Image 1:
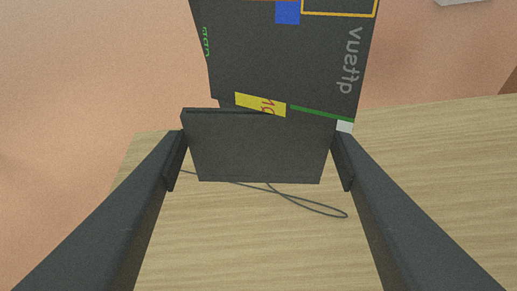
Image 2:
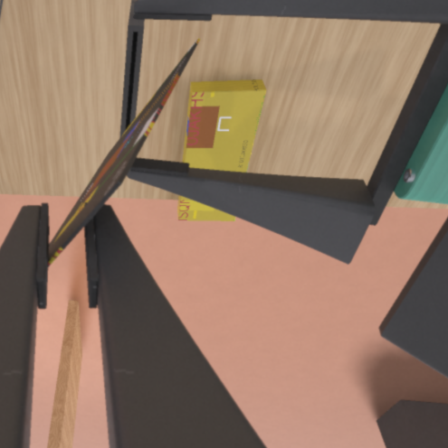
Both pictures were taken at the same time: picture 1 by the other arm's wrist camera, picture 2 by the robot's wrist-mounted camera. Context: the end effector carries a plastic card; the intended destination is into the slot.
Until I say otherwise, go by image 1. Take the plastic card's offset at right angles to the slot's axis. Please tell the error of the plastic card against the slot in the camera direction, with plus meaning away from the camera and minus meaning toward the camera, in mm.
-6.8 mm
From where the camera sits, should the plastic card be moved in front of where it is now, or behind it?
behind
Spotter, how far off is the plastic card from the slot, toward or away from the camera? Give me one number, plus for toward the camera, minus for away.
+6.8 mm
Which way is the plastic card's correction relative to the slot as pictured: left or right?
Left
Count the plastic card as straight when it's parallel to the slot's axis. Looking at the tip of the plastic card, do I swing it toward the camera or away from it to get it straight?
Away
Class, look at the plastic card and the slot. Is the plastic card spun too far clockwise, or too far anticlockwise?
clockwise
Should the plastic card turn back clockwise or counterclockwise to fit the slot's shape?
counterclockwise
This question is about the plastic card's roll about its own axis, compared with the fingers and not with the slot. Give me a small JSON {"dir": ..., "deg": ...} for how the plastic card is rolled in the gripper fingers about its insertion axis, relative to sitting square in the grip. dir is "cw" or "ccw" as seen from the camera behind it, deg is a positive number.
{"dir": "cw", "deg": 30}
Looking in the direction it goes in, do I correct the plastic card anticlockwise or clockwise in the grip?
anticlockwise
